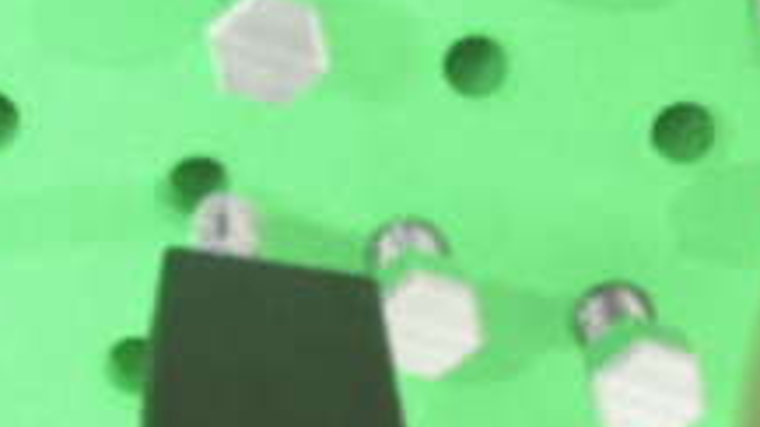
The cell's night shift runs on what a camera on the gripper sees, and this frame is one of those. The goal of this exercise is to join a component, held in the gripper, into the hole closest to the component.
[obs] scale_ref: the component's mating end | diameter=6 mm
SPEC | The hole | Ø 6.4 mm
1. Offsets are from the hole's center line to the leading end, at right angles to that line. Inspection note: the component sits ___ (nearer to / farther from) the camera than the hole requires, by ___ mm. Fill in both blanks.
Farther from, 1.3 mm
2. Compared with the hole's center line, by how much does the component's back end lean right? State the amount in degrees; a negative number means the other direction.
0
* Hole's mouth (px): (198, 191)
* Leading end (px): (225, 221)
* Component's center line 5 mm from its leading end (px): (225, 248)
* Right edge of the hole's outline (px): (232, 192)
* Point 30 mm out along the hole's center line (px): (189, 377)
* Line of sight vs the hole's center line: 26°
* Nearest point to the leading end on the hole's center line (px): (197, 207)
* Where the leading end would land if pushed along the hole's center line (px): (225, 205)
